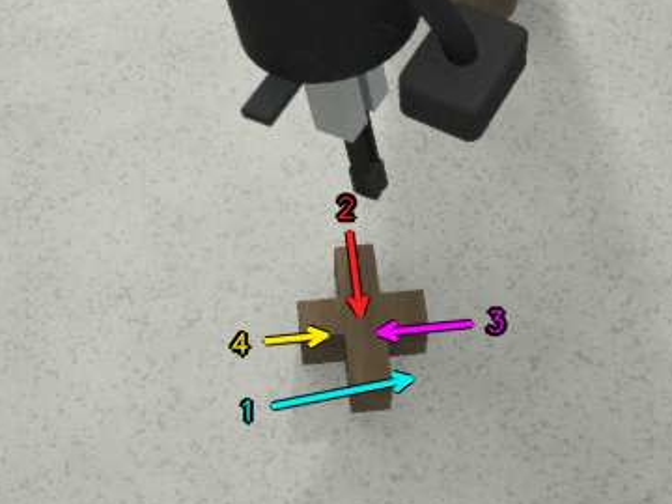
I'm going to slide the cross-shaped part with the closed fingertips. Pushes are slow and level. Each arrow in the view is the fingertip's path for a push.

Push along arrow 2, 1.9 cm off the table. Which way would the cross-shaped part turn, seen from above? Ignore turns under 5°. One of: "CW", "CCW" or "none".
none
